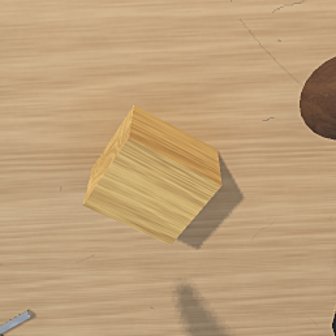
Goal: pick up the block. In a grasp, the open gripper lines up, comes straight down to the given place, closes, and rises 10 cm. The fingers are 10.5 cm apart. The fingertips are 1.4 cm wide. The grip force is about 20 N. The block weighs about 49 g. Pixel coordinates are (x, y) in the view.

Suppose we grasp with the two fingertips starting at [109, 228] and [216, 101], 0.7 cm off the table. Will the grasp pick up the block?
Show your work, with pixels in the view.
Way in: clear.
The fingers overlap it by 2.5 cm from their tips.
Width at the pads: 4.8 cm
Once gripped, the pads press on it head-on.
Weight: about 49 g
Center of mass: [152, 176], 0.4 cm horizontally from the middle of where it's gripped
The pads can hold that.
Answer: Yes
